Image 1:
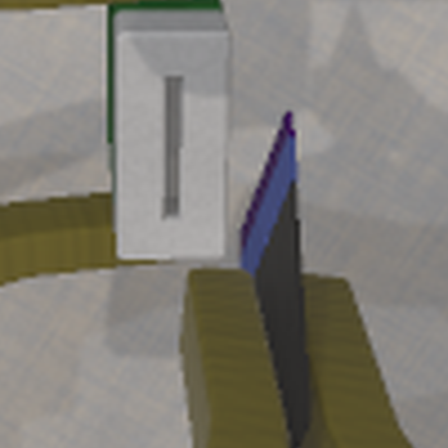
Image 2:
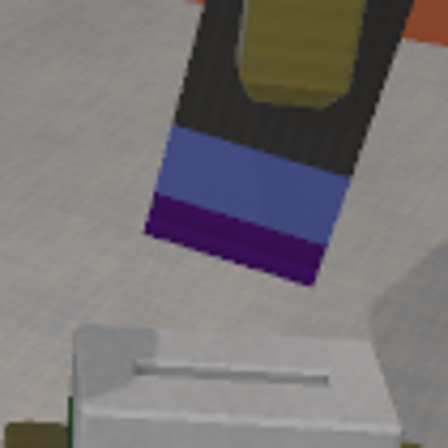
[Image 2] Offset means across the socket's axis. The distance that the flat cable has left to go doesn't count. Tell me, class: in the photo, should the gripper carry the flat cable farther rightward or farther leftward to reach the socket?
It should carry it farther rightward.

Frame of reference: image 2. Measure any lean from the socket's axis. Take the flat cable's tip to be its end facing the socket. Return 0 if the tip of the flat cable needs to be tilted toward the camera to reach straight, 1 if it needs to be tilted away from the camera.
0

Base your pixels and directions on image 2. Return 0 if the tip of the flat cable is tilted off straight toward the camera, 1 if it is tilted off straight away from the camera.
1

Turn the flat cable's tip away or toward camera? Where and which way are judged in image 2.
toward

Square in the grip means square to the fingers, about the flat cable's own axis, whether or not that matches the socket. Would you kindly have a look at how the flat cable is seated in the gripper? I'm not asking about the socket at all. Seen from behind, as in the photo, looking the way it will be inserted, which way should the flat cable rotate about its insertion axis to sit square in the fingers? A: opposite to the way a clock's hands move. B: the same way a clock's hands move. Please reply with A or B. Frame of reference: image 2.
A

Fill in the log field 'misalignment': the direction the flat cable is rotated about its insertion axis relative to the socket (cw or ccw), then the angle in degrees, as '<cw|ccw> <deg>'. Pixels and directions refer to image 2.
cw 16

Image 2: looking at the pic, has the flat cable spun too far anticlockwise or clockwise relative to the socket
clockwise

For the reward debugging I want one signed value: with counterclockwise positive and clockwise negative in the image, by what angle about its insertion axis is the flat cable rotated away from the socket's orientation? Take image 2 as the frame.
-16°

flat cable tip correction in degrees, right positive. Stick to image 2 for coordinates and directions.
7

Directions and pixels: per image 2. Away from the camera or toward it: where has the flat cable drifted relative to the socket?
Away from it

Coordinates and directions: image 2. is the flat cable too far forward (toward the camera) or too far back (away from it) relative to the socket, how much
too far back, 7.1 mm
